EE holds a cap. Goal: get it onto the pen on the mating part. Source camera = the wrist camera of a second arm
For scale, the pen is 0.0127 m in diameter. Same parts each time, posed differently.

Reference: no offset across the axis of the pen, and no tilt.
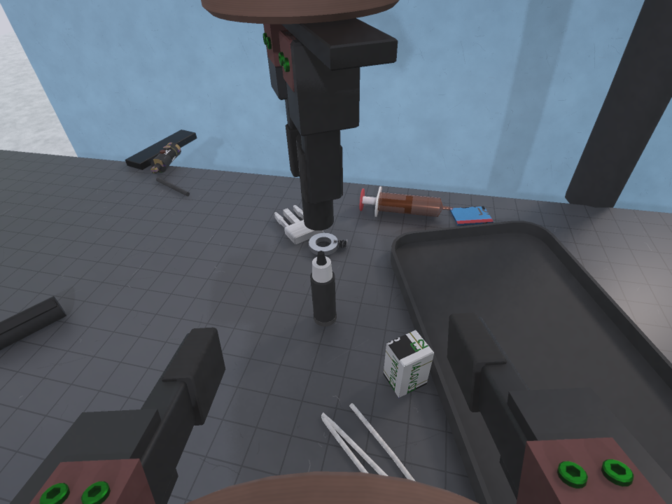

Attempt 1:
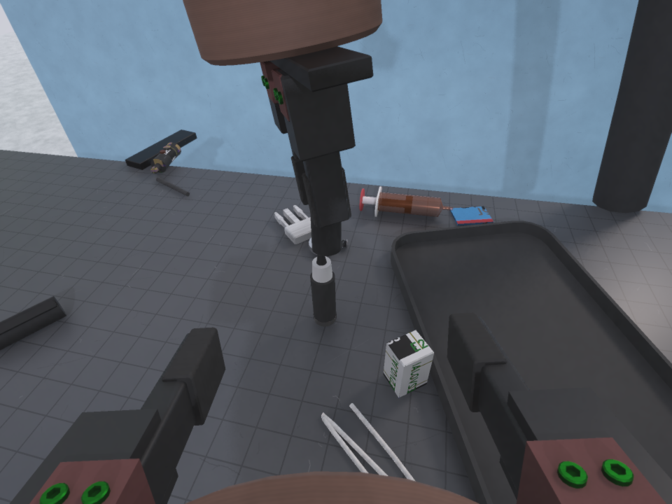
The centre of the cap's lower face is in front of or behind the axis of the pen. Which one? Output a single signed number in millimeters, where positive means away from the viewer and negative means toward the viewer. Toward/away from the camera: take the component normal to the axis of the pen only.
-8
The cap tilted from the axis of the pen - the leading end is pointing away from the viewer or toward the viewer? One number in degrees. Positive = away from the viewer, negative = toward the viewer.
-9.0
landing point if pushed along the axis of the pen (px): [327, 261]
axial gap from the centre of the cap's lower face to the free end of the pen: 10 mm

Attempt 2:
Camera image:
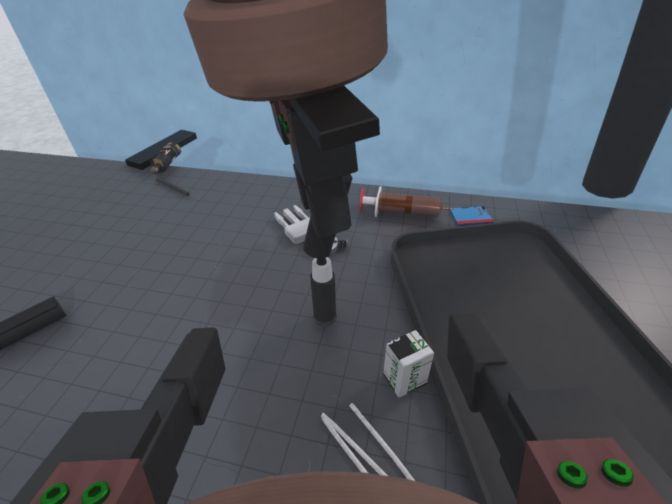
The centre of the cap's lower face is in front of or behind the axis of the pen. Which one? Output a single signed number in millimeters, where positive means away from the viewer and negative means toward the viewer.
-1
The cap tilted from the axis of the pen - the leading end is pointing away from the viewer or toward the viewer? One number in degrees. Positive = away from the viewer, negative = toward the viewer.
-4.1
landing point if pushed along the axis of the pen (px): [316, 253]
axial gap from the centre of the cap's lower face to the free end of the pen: 3 mm

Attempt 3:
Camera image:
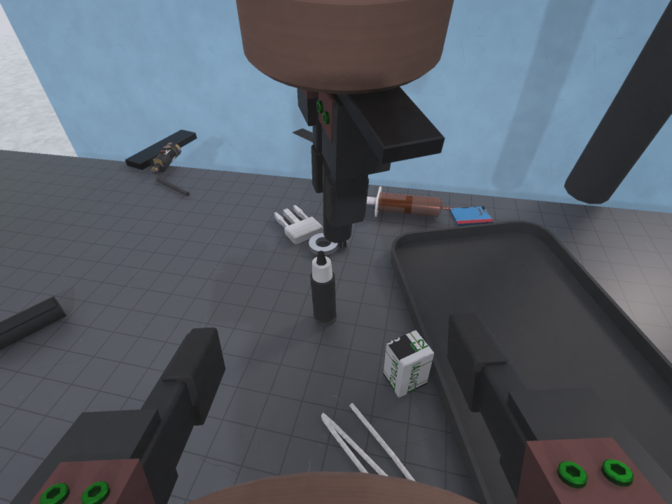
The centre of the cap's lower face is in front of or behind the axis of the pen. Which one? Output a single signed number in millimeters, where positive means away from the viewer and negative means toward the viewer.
5
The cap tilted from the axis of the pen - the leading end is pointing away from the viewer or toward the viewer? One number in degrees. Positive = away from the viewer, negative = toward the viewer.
8.7
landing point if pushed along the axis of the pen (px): [337, 246]
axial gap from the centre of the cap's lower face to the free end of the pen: 10 mm

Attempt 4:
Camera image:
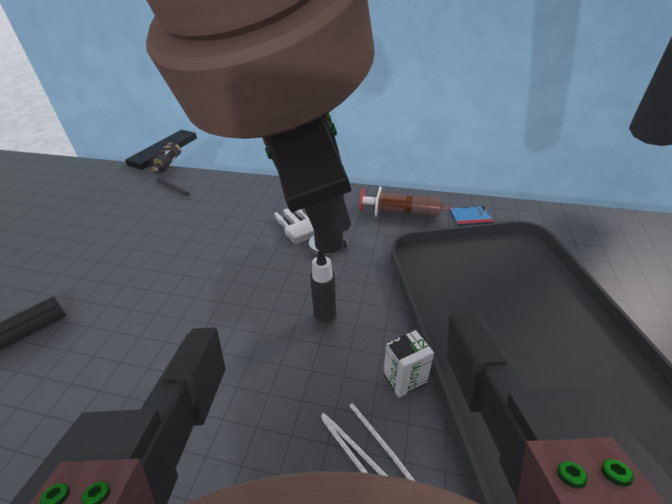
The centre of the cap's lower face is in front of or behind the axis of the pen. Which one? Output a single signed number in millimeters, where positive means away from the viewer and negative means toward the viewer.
0
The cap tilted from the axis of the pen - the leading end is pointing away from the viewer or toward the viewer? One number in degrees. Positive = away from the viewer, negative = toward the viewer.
2.5
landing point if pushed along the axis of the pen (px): [329, 251]
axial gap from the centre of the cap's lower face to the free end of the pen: 6 mm

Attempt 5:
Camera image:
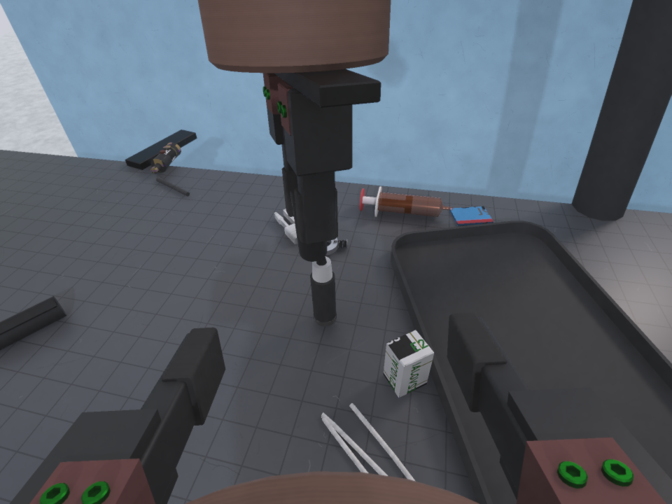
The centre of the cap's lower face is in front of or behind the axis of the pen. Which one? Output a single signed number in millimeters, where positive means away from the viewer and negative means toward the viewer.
-1
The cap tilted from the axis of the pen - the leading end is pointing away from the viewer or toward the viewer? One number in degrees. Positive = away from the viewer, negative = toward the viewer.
8.8
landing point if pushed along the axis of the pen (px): [313, 254]
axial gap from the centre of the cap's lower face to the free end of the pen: 3 mm
